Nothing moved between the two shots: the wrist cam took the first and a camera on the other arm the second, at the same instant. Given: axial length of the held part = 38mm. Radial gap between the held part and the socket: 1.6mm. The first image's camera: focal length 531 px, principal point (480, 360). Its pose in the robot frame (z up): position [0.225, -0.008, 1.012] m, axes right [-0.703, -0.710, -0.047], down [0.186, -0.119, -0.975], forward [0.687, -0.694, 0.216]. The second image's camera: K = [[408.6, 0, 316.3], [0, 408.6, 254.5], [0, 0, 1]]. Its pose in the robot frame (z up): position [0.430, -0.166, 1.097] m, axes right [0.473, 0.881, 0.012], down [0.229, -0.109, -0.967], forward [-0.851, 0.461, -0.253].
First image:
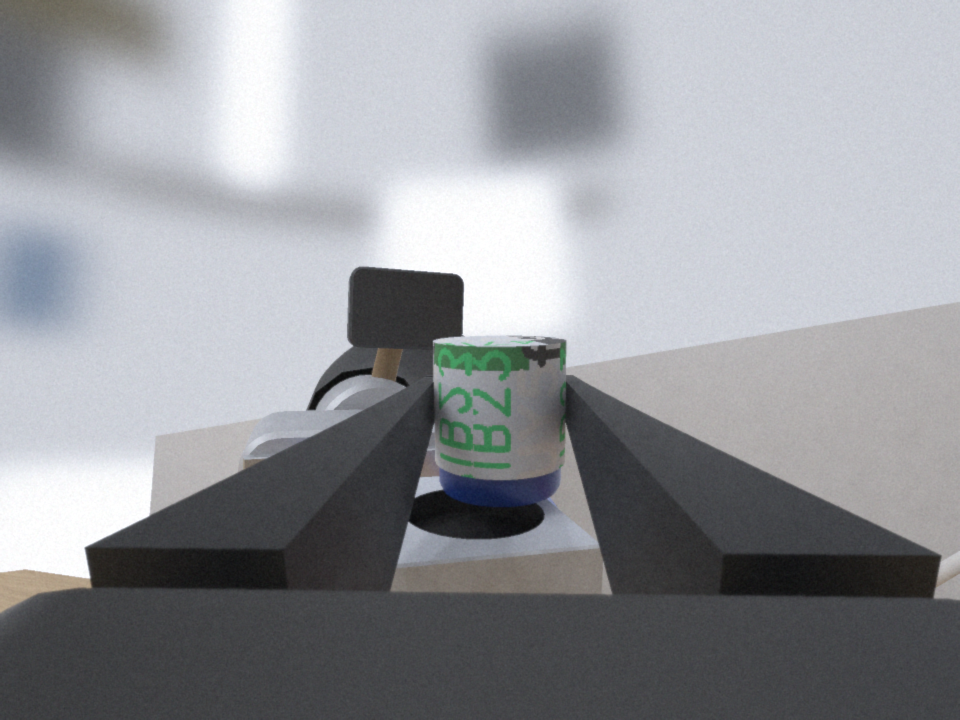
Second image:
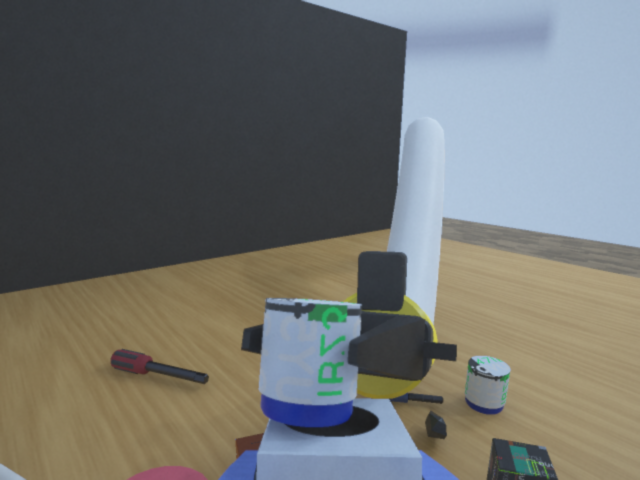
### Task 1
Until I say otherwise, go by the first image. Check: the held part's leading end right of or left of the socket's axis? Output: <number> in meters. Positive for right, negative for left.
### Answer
+0.0063
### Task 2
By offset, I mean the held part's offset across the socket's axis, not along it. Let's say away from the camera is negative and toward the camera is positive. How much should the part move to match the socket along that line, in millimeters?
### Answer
+8.5 mm
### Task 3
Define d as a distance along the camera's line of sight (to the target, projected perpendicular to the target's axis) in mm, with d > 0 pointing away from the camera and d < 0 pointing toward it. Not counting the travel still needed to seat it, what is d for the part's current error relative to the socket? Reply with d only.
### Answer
8.5
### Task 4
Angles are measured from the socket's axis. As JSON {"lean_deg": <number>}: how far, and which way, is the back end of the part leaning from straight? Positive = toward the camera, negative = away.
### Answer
{"lean_deg": 2}
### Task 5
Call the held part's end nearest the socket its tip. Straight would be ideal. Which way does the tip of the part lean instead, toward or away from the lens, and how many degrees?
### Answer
Away from the lens, 2°
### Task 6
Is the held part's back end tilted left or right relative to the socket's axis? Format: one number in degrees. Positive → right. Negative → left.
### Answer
-2
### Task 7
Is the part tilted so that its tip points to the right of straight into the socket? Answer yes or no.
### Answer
yes
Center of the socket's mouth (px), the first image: (473, 510)
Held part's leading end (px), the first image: (499, 484)
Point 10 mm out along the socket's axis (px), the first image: (475, 470)
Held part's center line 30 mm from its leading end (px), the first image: (499, 370)
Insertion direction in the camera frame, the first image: [-0.03, 1.00, 0.08]
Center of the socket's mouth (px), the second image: (330, 418)
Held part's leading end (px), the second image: (306, 411)
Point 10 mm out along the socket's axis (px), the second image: (331, 389)
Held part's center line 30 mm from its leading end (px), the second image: (312, 323)
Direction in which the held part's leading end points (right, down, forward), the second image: [-0.07, 0.99, -0.08]
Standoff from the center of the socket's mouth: 0.0040 m
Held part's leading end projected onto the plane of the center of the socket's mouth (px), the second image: (305, 423)
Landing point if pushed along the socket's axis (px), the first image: (499, 499)
